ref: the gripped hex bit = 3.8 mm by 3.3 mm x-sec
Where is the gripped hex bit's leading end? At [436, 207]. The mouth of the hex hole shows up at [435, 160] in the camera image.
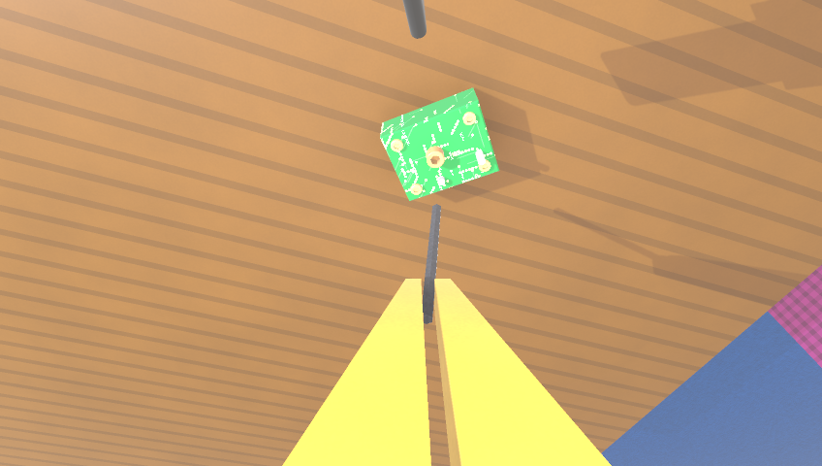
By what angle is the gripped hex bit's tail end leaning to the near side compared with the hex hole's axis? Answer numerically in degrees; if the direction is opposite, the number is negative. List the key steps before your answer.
If it were straight, the gripped hex bit would be seen about 32° from end-on
It's seen about 32° from end-on
Its tail end leans 32 - 32 = 0°
Answer: 0

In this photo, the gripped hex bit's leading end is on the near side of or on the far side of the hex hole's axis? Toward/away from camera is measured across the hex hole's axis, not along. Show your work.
Tip at [436, 207], hex hole at [435, 160]
Gap along the axis ≈ 22.9 mm
Pushed straight in, it lands at [434, 179]
Its miss has a component of 19.2 px to the far side
Scale that way ≈ 2.1 px/mm
Offset = 19.2 / 2.1 = 9.1 mm
Answer: far side

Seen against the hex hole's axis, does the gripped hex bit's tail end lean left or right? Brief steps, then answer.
Tip at [436, 207]
50 mm back along its center line: [428, 299]
If it were straight, that would be at [445, 300]
The difference has a component of 16.6 px left
At about 3.46 px/mm, that's 16.6 / 3.46 = 4.8 mm
Its tail end leans asin(4.8 / 50) = 6° that way, so its tip points right
Answer: left

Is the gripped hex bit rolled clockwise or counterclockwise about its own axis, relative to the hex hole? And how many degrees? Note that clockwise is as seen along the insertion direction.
Can't tell exactly from this view: somewhere between 29 deg clockwise and 0 deg. I'd look again from closer, or from another side.
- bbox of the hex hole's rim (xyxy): [430, 155, 440, 164]
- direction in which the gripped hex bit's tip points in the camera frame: [0.10, -0.57, 0.82]
